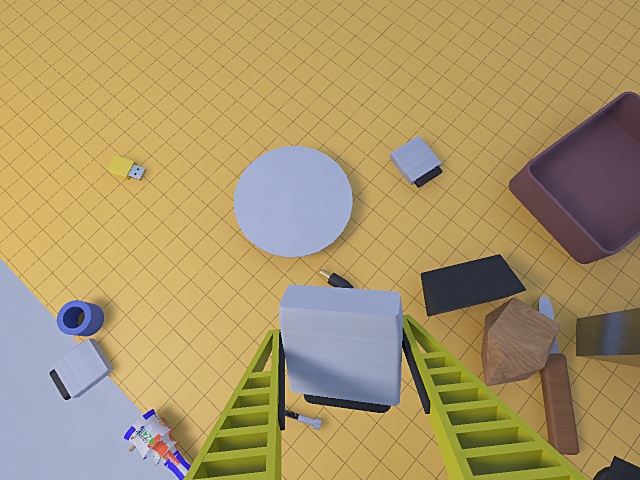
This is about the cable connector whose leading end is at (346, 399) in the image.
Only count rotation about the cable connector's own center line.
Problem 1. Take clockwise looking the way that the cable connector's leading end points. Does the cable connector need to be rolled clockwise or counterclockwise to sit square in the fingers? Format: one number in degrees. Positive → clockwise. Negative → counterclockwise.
-17

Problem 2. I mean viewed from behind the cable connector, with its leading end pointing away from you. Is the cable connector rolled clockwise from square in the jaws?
Yes
